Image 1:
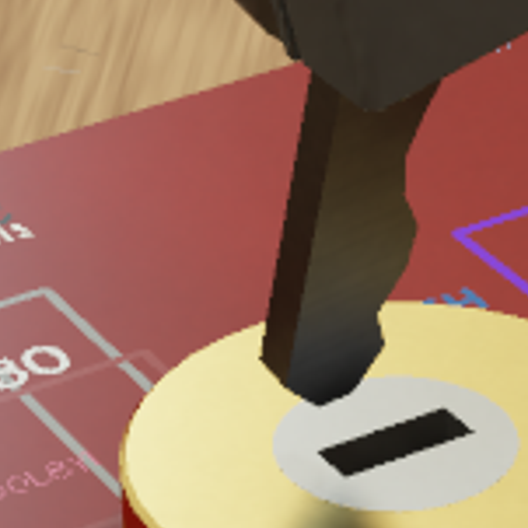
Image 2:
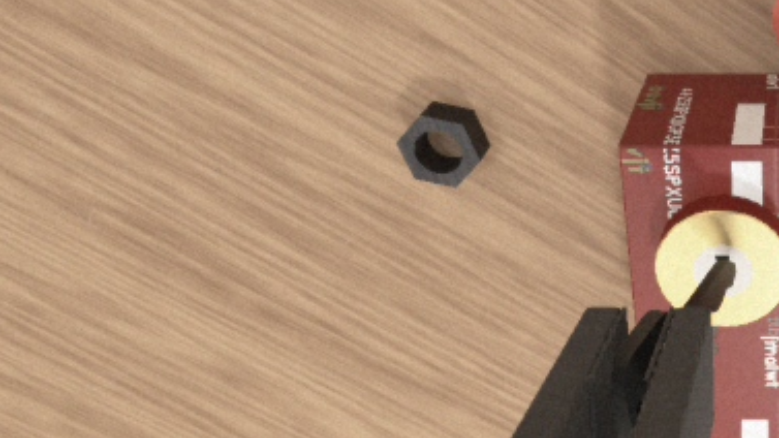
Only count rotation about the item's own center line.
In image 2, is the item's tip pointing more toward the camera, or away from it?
away
